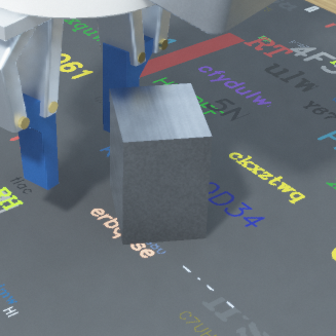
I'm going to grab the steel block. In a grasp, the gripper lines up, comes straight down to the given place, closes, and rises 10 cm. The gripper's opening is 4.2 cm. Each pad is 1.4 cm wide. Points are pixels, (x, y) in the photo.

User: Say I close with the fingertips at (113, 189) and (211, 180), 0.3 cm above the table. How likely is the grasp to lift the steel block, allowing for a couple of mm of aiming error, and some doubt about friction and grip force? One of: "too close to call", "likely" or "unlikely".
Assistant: too close to call
